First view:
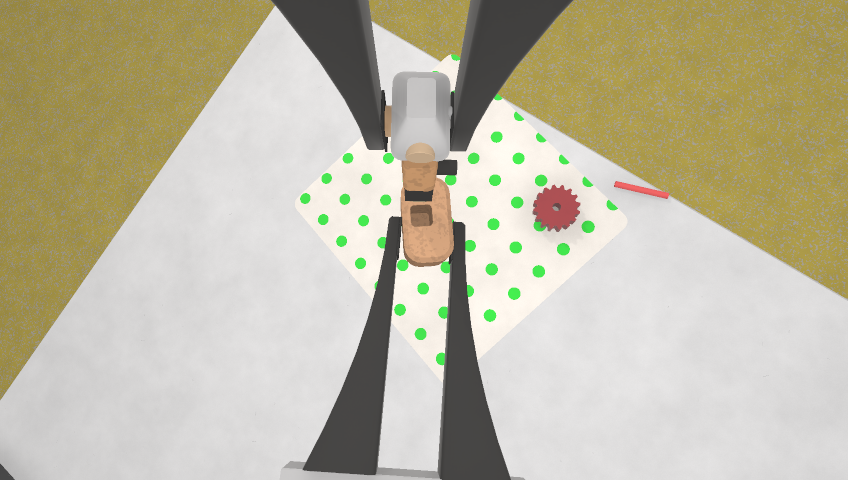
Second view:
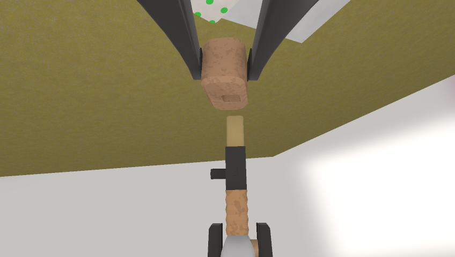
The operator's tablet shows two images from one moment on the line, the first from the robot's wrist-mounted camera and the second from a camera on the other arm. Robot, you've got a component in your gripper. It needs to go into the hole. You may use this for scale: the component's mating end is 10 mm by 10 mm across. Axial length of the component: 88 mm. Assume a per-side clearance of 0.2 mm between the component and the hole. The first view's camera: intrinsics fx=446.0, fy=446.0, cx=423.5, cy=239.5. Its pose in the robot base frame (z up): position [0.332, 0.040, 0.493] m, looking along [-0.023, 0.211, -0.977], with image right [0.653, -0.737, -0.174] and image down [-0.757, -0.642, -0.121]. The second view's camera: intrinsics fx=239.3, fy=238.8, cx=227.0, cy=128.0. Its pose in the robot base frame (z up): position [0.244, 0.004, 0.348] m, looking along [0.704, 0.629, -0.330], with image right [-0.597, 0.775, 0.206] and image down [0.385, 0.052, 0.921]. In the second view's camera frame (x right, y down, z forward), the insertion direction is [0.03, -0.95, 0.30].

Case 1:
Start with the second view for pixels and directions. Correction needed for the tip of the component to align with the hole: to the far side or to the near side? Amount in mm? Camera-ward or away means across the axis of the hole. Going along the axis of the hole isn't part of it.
9.4 mm to the near side

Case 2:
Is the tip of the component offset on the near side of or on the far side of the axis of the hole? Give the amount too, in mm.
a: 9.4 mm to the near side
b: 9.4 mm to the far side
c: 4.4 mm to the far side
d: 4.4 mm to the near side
b

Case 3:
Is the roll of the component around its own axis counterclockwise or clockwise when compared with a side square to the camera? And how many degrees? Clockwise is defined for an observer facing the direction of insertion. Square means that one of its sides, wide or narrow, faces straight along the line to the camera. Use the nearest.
Unclear from this view: probably between 23° clockwise and 6° counterclockwise. I'd look again from closer, or from another side.

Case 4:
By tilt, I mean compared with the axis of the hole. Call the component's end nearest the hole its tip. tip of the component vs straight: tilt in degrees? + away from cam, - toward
-2°

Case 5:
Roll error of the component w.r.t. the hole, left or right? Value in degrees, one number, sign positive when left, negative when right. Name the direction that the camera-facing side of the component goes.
-5

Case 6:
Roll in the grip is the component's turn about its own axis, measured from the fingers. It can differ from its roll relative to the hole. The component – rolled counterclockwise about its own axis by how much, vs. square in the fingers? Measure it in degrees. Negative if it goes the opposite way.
0

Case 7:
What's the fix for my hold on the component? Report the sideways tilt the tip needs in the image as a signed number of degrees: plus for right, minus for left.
2°

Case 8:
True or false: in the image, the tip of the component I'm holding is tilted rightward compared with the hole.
False

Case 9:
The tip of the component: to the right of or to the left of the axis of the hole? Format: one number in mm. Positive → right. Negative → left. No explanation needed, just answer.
2.5

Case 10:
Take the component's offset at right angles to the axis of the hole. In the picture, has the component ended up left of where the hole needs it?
No
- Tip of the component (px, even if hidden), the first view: (418, 191)
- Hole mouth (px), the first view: (421, 215)
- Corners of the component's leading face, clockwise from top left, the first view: (408, 181), (428, 181), (428, 201), (407, 201)
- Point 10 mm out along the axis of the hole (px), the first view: (422, 211)
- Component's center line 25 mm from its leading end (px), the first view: (418, 174)
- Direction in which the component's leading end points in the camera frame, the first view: [-0.02, 0.18, 0.98]
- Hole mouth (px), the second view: (231, 98)
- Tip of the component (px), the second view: (234, 118)
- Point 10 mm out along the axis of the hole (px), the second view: (230, 114)
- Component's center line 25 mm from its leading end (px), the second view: (235, 158)
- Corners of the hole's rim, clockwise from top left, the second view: (221, 95), (239, 94), (240, 102), (223, 102)
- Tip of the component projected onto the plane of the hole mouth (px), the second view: (235, 105)
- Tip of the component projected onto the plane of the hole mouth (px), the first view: (417, 196)
